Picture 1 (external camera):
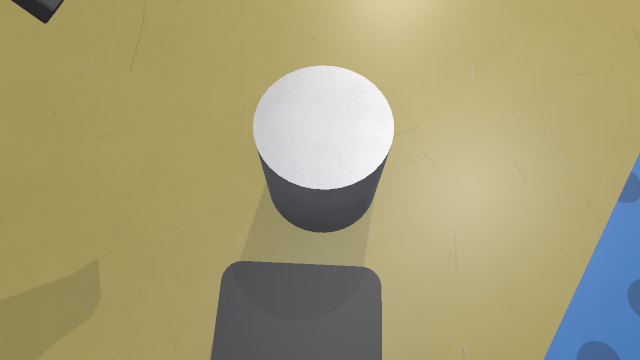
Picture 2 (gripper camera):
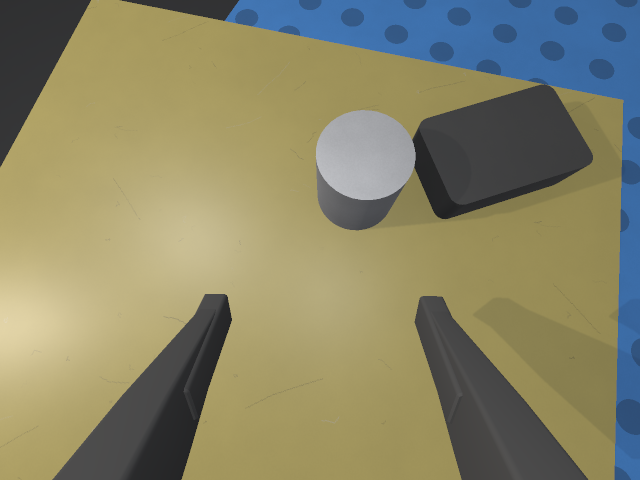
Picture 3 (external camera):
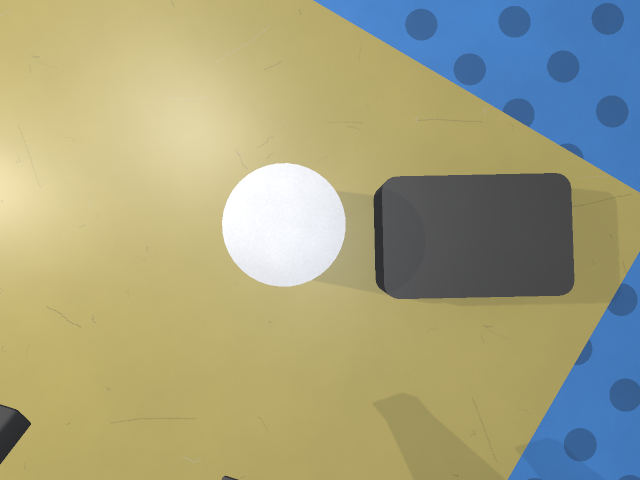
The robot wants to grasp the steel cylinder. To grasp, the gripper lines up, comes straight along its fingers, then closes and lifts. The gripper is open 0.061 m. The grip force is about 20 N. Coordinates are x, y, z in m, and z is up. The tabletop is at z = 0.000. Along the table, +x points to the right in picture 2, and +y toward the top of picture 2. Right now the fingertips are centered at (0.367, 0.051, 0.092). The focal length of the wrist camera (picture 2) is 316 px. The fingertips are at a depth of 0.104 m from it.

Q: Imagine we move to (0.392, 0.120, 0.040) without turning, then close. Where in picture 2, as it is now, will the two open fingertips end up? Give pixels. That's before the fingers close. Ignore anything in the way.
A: (311, 180) and (425, 181)

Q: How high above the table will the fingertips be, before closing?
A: 0.040 m

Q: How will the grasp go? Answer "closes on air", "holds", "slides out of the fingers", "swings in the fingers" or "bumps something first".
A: holds
